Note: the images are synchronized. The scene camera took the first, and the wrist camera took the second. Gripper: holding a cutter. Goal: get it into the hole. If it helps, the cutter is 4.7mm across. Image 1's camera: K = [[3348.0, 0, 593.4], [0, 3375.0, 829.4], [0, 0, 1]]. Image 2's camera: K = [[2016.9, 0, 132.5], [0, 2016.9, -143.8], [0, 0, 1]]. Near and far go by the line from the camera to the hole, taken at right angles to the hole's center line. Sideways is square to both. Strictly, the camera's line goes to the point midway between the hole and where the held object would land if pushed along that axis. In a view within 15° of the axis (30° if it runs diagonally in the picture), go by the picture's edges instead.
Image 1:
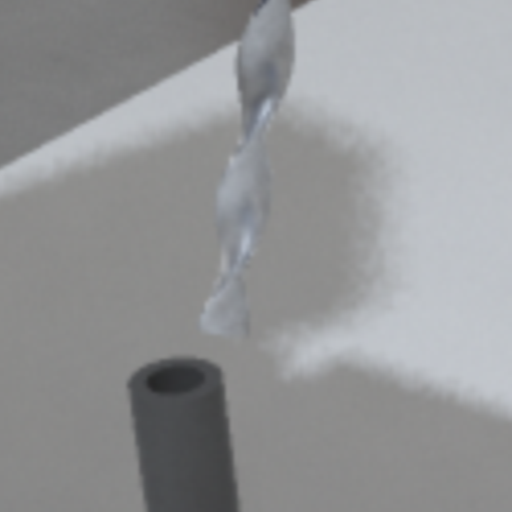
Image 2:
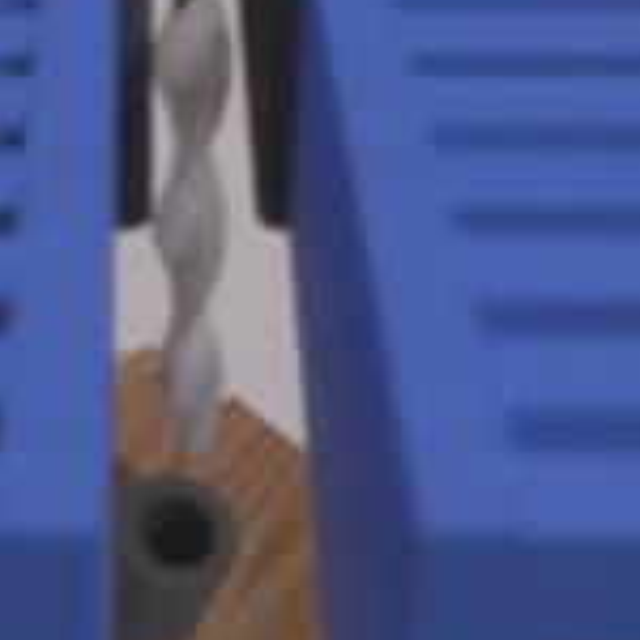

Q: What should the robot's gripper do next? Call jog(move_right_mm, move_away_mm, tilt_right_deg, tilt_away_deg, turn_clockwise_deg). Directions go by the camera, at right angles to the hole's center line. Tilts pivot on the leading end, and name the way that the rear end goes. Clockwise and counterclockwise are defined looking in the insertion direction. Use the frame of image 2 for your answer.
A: jog(2.3, -3.9, 18, -7, 0)
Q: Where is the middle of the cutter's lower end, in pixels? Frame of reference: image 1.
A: (222, 332)
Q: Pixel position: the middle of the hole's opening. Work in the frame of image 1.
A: (175, 379)
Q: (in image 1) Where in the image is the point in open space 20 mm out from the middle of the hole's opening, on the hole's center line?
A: (146, 161)
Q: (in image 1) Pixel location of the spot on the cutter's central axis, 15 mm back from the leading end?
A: (250, 157)
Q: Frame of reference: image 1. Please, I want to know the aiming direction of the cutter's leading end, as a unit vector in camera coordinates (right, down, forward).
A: [-0.19, 0.91, 0.37]
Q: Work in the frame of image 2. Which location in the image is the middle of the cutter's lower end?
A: (185, 433)
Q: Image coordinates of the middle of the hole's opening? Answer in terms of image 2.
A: (177, 531)
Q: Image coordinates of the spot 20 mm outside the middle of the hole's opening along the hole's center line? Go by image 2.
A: (267, 354)
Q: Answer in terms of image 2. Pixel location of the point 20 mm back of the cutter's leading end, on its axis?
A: (189, 182)
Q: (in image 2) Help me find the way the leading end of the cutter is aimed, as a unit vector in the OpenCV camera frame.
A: [0.00, 0.88, 0.48]
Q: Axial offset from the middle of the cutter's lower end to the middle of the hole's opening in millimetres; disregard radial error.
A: 4.1 mm
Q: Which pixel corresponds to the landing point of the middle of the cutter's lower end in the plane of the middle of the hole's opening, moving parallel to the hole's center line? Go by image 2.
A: (168, 467)
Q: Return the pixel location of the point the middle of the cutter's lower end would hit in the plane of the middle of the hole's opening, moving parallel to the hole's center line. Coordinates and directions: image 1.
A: (228, 375)
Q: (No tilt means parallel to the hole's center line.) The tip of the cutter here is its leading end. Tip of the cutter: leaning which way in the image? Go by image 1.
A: Left
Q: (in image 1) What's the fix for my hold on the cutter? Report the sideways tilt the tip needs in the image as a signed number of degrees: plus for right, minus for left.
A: 15.6°
